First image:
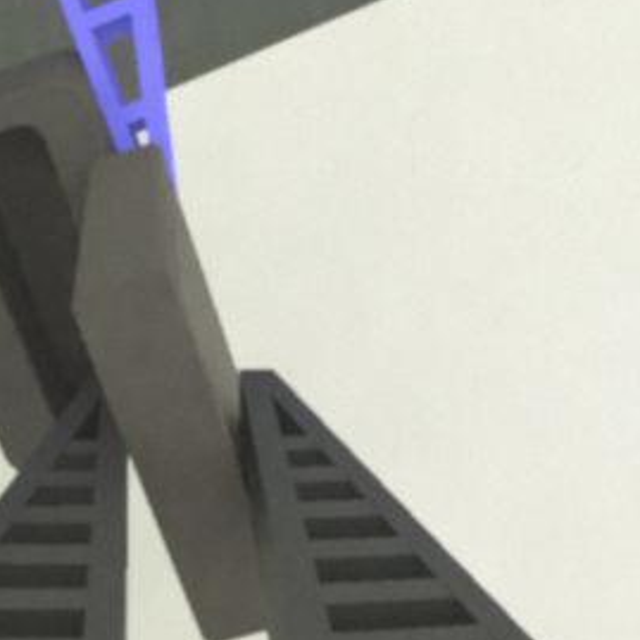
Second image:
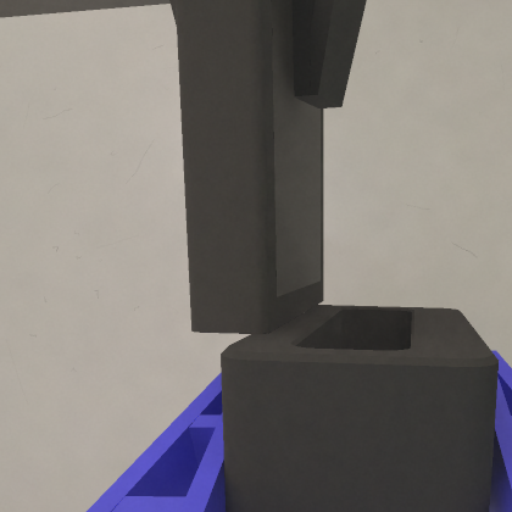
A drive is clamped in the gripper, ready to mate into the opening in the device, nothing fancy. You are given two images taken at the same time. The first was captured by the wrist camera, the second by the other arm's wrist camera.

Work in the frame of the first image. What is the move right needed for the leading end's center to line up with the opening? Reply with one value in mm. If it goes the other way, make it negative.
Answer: -20.4

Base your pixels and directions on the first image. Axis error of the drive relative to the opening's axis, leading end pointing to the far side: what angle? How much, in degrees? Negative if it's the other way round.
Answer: 1

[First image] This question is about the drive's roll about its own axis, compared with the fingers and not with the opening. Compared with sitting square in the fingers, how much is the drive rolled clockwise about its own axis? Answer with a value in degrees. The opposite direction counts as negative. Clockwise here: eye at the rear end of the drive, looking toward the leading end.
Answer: -18

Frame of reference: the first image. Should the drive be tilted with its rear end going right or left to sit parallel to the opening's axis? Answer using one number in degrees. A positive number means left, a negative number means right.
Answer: 0
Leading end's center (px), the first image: (174, 297)
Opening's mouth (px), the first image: (51, 292)
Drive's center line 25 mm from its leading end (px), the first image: (179, 359)
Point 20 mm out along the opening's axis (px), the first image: (43, 341)
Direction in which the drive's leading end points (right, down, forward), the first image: [-0.02, -0.30, 0.95]
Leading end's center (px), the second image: (272, 312)
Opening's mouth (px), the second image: (367, 322)
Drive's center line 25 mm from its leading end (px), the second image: (269, 177)
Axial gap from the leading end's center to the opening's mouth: 0.5 mm
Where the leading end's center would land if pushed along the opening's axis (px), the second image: (272, 315)
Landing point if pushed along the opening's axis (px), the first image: (174, 296)

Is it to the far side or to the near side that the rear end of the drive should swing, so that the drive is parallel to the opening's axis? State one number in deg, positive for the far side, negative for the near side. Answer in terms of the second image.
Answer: 1
